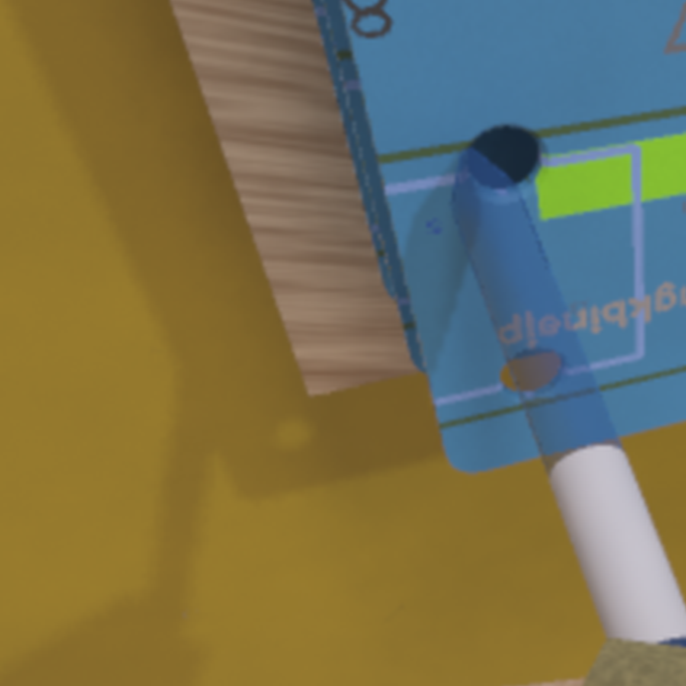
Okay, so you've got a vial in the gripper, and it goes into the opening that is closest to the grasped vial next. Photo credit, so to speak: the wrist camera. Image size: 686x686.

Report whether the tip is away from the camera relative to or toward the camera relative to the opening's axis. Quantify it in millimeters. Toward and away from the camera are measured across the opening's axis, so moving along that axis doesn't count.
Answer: toward, 3.4 mm
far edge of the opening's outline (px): (520, 195)
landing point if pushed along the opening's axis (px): (467, 153)

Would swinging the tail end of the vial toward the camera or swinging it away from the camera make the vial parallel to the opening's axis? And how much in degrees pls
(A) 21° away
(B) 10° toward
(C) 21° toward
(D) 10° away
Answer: B

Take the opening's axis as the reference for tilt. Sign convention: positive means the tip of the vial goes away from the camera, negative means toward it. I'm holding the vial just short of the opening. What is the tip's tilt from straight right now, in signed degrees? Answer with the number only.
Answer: -10
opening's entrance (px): (506, 164)

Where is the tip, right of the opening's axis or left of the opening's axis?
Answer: left
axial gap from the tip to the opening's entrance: 0.3 mm
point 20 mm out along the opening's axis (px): (557, 269)
